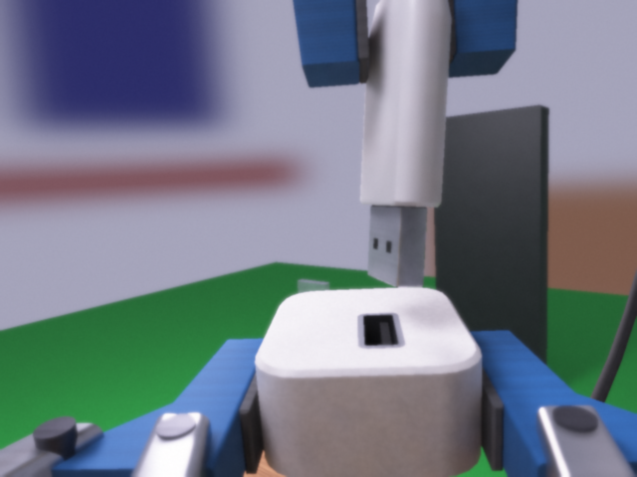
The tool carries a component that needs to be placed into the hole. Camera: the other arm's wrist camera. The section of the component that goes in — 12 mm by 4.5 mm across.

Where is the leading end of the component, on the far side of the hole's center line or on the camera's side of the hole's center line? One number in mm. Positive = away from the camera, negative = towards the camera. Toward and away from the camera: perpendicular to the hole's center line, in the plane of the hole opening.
2
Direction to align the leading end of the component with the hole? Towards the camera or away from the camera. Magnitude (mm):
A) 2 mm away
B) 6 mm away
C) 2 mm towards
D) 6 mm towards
C
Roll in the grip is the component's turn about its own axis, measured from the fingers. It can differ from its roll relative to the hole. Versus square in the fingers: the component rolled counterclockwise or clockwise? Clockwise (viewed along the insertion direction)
Counterclockwise
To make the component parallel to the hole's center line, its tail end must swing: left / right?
Left
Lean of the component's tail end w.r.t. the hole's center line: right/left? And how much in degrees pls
5° right
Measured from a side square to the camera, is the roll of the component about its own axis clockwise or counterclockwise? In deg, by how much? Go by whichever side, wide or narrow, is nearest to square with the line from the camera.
25° counterclockwise
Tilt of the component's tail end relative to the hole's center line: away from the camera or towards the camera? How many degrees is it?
7° away
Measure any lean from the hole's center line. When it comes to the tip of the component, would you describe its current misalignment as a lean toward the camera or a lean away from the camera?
Toward
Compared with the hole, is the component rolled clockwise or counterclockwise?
Counterclockwise
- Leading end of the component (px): (393, 280)
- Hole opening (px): (379, 329)
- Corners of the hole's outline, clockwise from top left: (363, 315), (392, 314), (399, 345), (364, 346)
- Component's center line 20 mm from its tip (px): (399, 154)
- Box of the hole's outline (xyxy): [363, 314, 399, 346]
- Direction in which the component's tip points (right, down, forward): [-0.04, 1.00, 0.08]
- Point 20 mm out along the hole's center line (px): (374, 203)
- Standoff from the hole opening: 7 mm
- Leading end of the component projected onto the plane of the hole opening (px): (395, 323)
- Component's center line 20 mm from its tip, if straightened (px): (389, 154)
